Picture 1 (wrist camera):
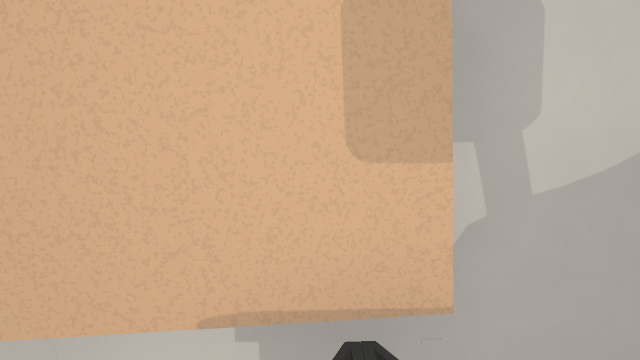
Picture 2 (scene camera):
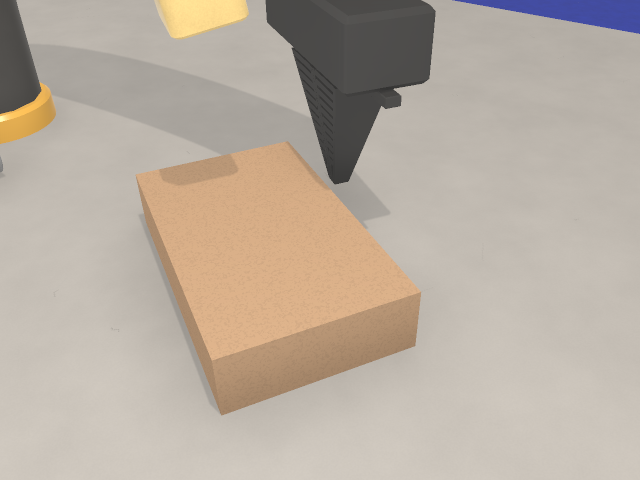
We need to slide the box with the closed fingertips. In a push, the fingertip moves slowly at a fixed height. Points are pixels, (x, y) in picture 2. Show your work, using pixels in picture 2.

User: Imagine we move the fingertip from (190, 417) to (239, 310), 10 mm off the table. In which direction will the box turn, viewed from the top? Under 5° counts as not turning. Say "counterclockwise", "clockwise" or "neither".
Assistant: Center of mass: (261, 251)
The line of the push goes through the center of mass.
The fingertip meets that side 54° from head-on, so it slides along it, and the force ends up right of the center of mass.
That turns it counterclockwise.
Answer: counterclockwise
